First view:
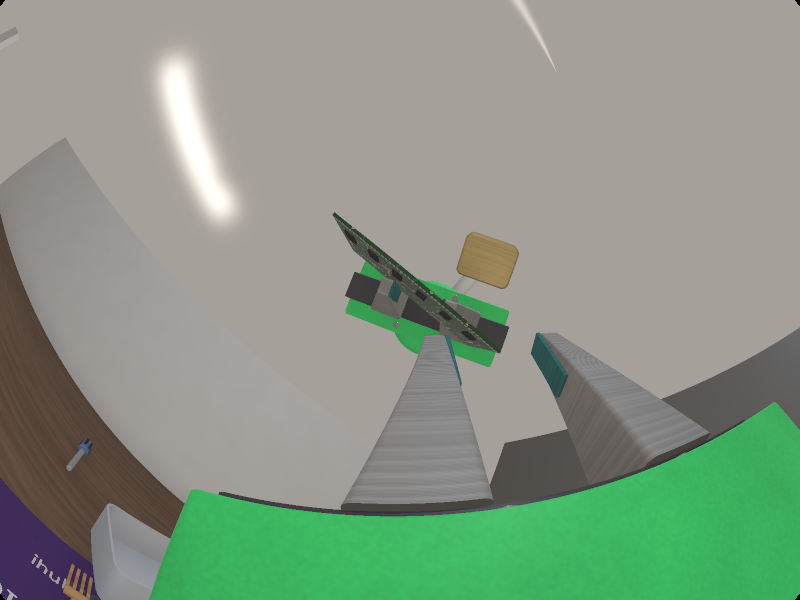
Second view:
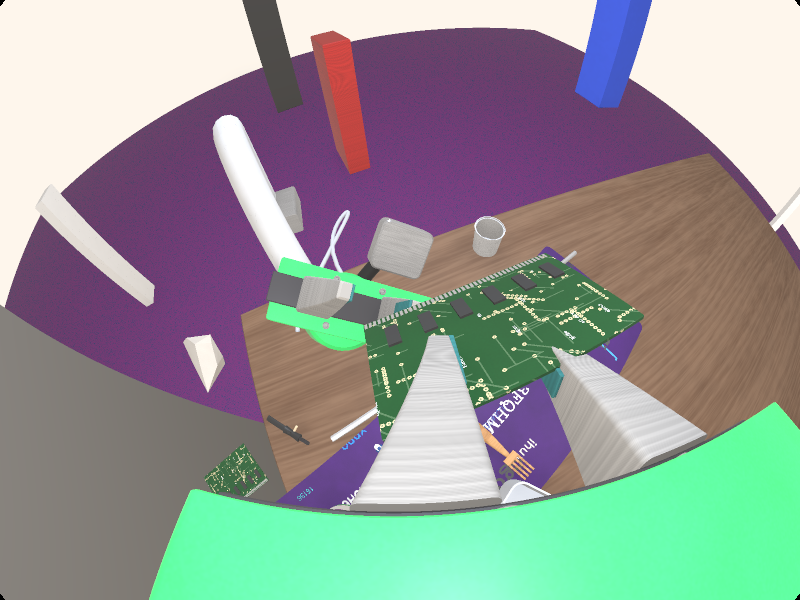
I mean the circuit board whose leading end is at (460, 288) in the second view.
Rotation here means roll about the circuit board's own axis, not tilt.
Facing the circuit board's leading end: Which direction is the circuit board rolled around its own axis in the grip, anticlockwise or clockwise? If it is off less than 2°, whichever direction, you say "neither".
Clockwise
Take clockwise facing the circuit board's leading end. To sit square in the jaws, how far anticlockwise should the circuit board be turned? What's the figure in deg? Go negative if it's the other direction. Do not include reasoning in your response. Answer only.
+19
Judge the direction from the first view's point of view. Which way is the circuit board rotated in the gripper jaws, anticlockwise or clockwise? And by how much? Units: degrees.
19° clockwise
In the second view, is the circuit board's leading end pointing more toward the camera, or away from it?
Away
